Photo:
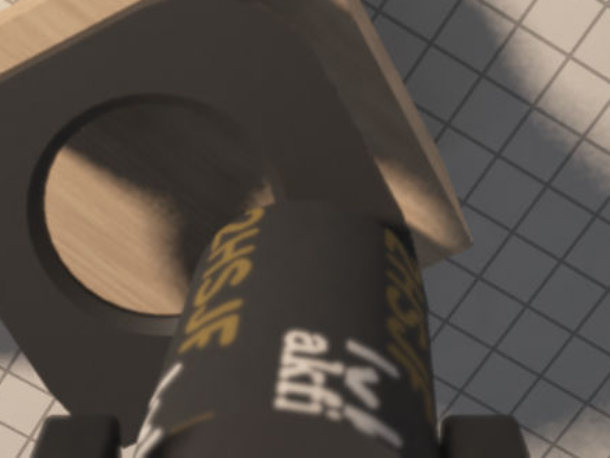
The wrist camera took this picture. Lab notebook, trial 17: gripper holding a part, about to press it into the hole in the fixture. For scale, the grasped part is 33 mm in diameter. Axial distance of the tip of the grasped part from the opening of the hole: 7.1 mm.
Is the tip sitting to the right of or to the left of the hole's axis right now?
Right
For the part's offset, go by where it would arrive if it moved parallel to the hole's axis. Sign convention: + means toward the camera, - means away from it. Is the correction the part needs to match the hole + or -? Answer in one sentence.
The correction is +.
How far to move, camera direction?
5.9 mm toward the camera.
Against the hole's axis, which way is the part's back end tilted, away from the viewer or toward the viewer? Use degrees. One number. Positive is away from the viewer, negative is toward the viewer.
4
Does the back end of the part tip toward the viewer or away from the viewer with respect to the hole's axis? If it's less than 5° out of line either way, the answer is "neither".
neither
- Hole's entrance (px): (157, 218)
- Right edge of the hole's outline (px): (273, 237)
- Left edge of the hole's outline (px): (40, 199)
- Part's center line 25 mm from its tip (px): (293, 426)
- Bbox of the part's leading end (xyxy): [192, 198, 426, 403]
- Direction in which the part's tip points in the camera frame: [0.09, -0.30, 0.95]
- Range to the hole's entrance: 14.4 cm
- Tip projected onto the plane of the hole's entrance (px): (307, 280)
